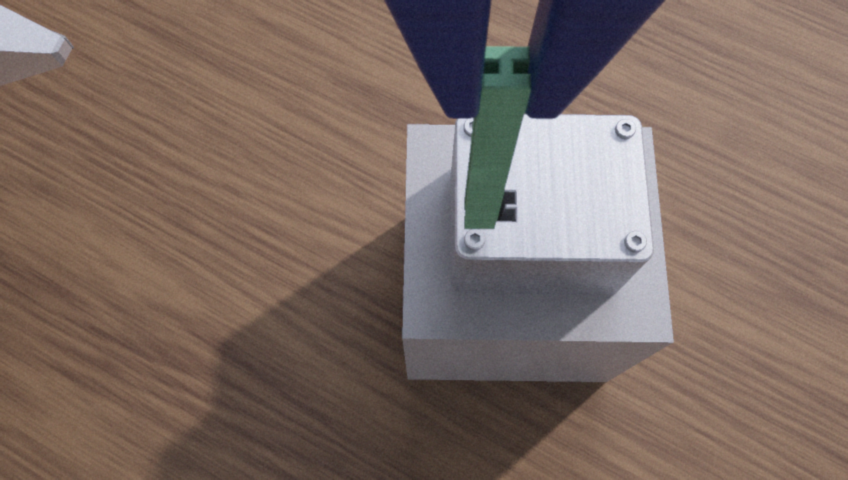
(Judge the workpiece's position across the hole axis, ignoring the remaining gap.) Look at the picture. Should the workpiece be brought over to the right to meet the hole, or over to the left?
right
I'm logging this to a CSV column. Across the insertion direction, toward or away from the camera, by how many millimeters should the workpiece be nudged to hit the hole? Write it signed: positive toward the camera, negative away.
-9
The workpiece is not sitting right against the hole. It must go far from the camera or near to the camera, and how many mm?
Far from the camera, by 9 mm.
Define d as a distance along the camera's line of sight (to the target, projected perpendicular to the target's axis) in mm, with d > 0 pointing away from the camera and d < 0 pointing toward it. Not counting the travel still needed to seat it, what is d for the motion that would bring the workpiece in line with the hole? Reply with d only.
9
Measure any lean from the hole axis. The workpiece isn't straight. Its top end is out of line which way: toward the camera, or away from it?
toward
